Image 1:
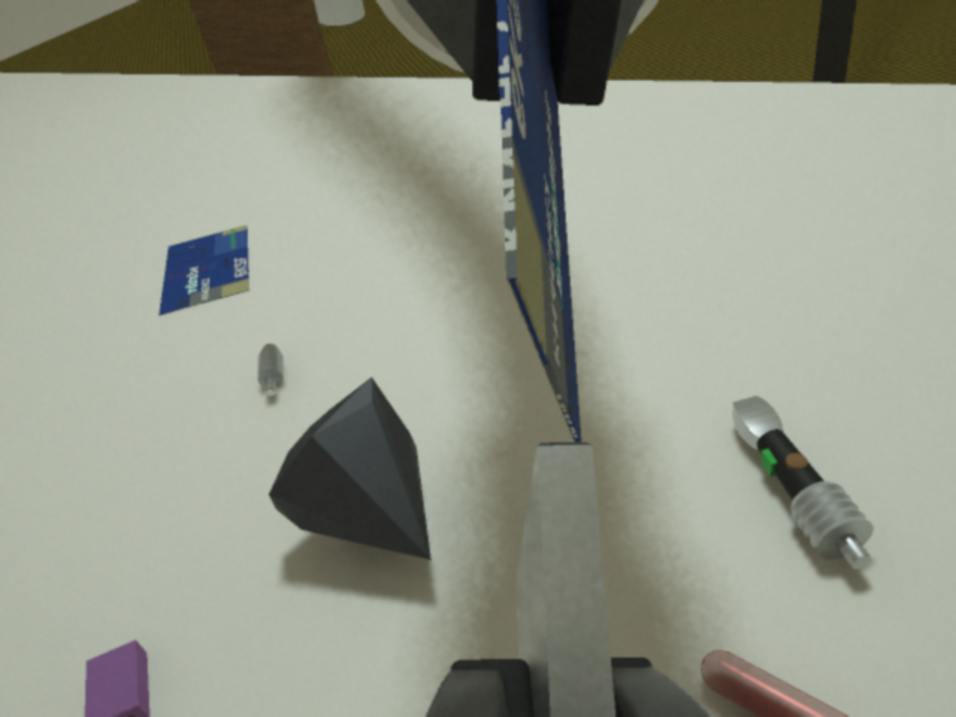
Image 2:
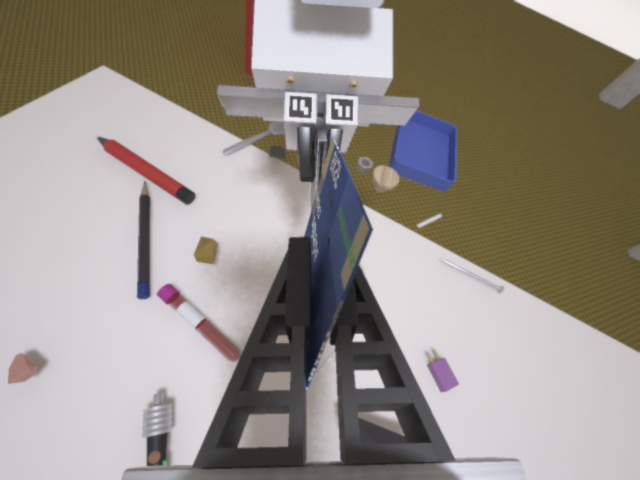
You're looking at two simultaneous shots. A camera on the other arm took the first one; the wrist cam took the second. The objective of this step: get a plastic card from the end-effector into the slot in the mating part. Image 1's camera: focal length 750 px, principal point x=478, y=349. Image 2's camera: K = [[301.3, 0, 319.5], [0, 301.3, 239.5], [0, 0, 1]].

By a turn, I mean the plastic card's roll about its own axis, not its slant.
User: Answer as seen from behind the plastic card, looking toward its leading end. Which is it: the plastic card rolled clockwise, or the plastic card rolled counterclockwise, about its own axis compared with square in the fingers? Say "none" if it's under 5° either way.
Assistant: clockwise
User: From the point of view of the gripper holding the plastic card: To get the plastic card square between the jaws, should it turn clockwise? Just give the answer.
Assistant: no
